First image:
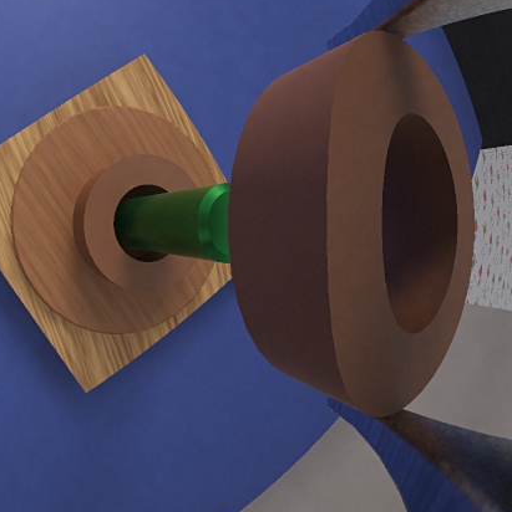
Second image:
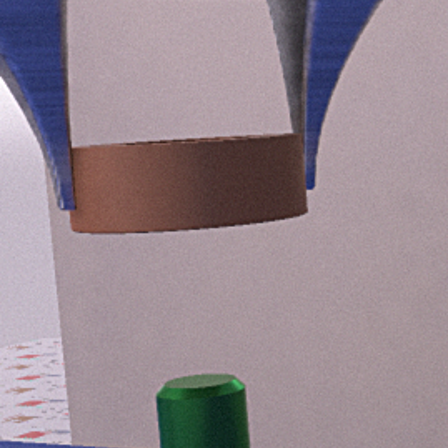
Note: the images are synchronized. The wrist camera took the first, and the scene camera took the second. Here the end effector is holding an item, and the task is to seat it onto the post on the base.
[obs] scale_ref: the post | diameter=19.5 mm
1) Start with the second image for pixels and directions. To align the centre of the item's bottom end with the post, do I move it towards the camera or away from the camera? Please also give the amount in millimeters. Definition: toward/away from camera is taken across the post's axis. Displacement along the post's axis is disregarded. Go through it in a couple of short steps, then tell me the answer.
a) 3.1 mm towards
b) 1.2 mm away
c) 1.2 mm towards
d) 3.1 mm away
The second image: leading end at [192, 220], post at [200, 380]
The first image: leading end at [339, 224], post at [233, 223]
Let g be the gap along the axis, d the offset away from the second image's camera, and s the offset to the right in the second image
s ≈ 1.2 mm
In the second image it looks 34.6 mm out along the axis: 0.98 g + 0.19 d = 34.6
In the first image it looks 18.9 mm out along the axis: 0.6 g + 0.76 d - 0.25 s = 18.9
Solving: g = 35.9 mm, d = -3.1 mm
Answer: d

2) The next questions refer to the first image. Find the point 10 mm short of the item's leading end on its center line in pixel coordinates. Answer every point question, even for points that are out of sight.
[387, 223]

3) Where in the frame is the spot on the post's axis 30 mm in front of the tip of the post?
[326, 222]

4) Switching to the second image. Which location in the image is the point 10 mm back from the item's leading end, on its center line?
[187, 174]

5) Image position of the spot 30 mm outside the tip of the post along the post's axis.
[188, 246]

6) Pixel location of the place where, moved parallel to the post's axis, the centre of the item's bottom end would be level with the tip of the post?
[206, 382]

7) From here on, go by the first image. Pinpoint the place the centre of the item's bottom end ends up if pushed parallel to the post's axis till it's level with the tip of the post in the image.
[222, 223]
